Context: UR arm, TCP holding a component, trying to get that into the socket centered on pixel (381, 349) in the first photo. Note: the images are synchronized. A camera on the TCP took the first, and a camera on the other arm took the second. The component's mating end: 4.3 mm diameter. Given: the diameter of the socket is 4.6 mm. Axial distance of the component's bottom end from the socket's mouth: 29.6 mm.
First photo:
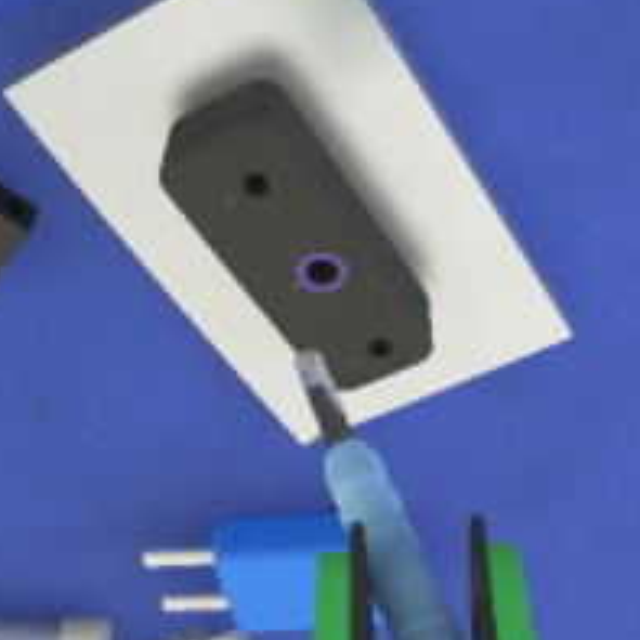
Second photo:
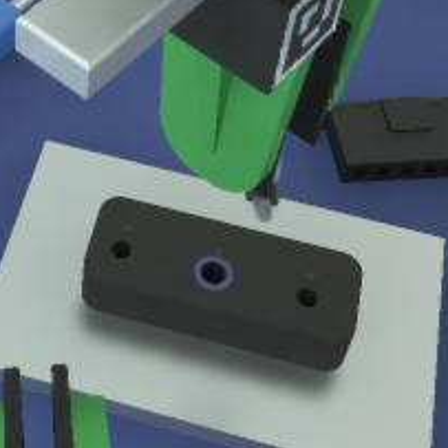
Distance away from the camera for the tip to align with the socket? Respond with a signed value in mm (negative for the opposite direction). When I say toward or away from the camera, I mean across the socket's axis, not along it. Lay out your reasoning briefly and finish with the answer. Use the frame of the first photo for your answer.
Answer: The first photo: tip at [307, 360], socket at [381, 349]
The second photo: tip at [264, 213], socket at [121, 249]
Let g be the gap along the axis, d the offset away from the first photo's camera, and s the offset to the right in the first photo
s ≈ -11.9 mm
In the first photo it looks 1.4 mm out along the axis: 0.68 g + 0.73 d + 0.03 s = 1.4
In the second photo it looks 27.3 mm across the axis (right is positive): -0.79 d - 0.62 s = 27.3
Solving: g = 29.7 mm, d = -25.2 mm
Answer: 25.2
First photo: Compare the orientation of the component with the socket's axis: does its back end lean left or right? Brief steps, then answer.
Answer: Tip at [307, 360]
30 mm back along its center line: [370, 510]
If it were straight, that would be at [301, 519]
The difference has a component of 68.9 px right
At about 7.74 px/mm, that's 68.9 / 7.74 = 8.9 mm
Its back end leans asin(8.9 / 30) = 17° that way, so its tip points left
Answer: Right
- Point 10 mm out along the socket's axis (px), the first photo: [382, 388]
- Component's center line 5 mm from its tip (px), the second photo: [263, 203]
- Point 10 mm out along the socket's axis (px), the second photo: [125, 223]
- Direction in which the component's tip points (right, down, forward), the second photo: [0.17, 0.53, 0.83]
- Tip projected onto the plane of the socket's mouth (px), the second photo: [243, 291]
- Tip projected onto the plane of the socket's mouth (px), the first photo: [313, 237]
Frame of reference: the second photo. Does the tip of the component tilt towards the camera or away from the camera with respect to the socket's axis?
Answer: Away
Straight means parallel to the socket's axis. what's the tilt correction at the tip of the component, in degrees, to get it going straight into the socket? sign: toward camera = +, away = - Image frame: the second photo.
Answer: +15°
